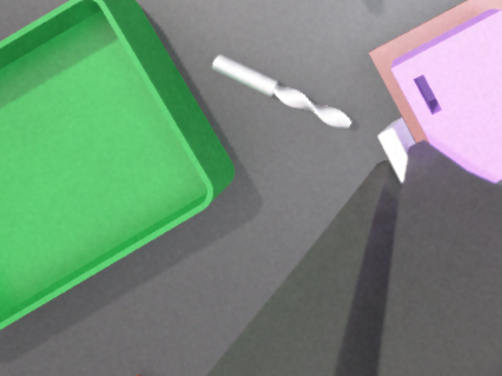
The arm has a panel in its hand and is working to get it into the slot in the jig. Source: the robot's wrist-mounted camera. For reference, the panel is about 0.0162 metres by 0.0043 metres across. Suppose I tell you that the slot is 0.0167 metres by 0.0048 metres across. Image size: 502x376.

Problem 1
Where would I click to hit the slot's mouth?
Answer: [427, 94]

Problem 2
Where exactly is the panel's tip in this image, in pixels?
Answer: [406, 138]

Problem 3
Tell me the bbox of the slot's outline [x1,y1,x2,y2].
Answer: [413, 74, 442, 115]

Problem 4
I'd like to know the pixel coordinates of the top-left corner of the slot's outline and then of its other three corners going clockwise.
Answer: [413, 79], [423, 74], [442, 109], [432, 115]

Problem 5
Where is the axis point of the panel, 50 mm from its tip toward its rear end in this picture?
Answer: [403, 148]

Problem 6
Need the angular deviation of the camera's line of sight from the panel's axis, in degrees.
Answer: 4 degrees

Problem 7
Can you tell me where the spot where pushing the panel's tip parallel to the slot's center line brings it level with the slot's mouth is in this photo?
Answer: [406, 133]

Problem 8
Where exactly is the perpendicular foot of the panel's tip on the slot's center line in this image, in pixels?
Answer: [428, 98]

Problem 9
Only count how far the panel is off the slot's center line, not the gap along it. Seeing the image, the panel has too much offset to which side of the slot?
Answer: The left

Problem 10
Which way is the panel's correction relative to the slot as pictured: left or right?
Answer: Right

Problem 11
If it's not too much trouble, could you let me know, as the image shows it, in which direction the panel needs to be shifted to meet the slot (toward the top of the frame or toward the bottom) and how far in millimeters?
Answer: Toward the top of the frame, 15.8 mm

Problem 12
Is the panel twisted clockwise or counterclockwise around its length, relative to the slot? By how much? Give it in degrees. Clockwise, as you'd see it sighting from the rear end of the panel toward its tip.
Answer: 0 degrees

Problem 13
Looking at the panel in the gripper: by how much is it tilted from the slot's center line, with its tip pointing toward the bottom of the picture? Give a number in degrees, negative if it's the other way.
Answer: 9

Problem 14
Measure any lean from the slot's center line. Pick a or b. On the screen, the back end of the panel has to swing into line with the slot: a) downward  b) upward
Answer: a
